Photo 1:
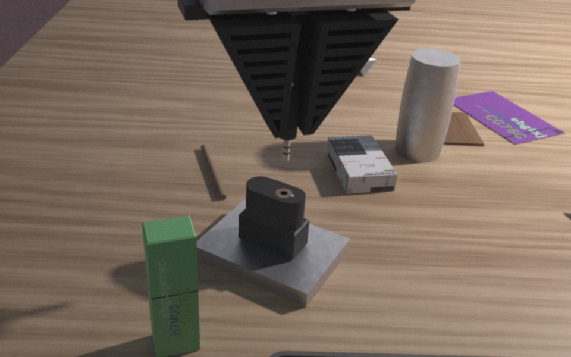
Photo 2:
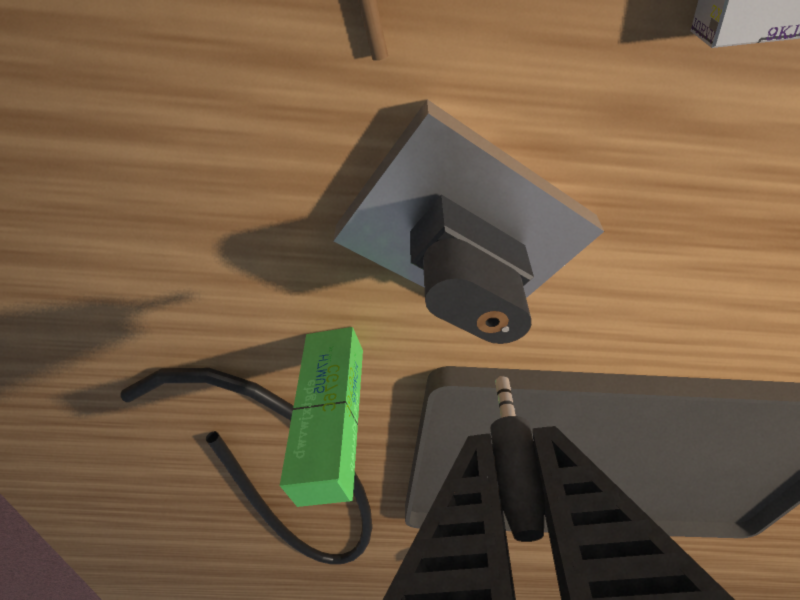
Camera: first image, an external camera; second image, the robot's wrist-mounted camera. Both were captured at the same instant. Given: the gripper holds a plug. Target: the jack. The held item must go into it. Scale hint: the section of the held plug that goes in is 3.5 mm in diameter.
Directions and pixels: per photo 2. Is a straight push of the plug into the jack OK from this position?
Yes. It's lined up and straight, so guide it straight in.
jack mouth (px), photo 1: x=283, y=193
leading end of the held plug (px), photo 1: x=285, y=160
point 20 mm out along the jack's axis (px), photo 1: x=286, y=160
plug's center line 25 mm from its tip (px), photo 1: x=288, y=115
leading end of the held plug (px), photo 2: x=501, y=379
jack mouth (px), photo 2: x=492, y=322
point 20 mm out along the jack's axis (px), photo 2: x=502, y=378
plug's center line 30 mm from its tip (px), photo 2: x=521, y=492
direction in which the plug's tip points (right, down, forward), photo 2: [0.00, -0.69, 0.72]
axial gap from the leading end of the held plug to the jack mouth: 20.0 mm
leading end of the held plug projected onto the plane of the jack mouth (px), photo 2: x=491, y=322
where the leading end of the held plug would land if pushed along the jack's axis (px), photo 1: x=283, y=193
